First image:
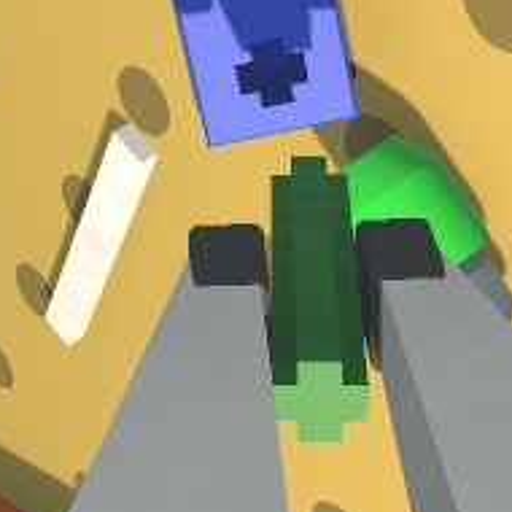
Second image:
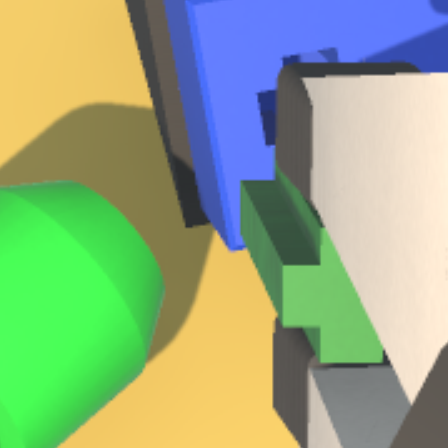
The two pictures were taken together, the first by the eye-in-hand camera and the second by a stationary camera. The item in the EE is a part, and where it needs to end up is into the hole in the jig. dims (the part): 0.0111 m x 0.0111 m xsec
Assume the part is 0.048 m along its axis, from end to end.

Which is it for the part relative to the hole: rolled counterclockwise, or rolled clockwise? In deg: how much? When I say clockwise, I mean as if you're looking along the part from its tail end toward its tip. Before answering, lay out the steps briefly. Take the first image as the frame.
Across its tip, its midline runs from (270, 190) to (346, 189)
Matched to the hole, that would run from (271, 196) to (346, 183)
So it's rolled about 10° clockwise
Final answer: Clockwise, 10°

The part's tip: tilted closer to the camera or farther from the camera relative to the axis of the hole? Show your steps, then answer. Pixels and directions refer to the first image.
Tip at (308, 189)
30 mm back along its center line: (315, 310)
If it were straight, that would be at (330, 294)
The difference has a component of 13.1 px farther from the camera
At about 6.99 px/mm, that's 13.1 / 6.99 = 1.9 mm
Its tail end leans asin(1.9 / 30) = 4° that way, so its tip points closer to the camera
Final answer: Closer

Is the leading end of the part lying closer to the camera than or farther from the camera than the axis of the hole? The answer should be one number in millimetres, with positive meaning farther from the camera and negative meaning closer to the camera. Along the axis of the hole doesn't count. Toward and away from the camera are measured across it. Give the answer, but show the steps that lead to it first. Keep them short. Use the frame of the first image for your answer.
The first image: tip at (308, 189), hole at (271, 73)
The second image: tip at (301, 207), hole at (318, 108)
Let g be the gap along the axis, d the offset away from the first image's camera, and s the offset to the right in the first image
s ≈ 2.2 mm
In the first image it looks 17.6 mm out along the axis: 0.37 g + 0.93 d - 0.01 s = 17.6
In the second image it looks 5.9 mm out along the axis: 0.25 g - 0.5 d + 0.83 s = 5.9
Solving: g = 30.2 mm, d = 6.9 mm
Final answer: 6.9

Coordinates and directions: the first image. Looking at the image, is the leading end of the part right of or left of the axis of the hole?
Right
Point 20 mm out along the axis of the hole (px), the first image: (280, 121)
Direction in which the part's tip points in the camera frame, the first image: [0.04, -0.37, 0.93]
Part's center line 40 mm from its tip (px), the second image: (342, 279)
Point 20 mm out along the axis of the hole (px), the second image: (353, 148)
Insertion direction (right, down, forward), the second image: [-0.27, -0.24, 0.93]
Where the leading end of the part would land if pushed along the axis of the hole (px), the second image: (252, 142)
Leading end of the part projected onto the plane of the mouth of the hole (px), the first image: (292, 109)
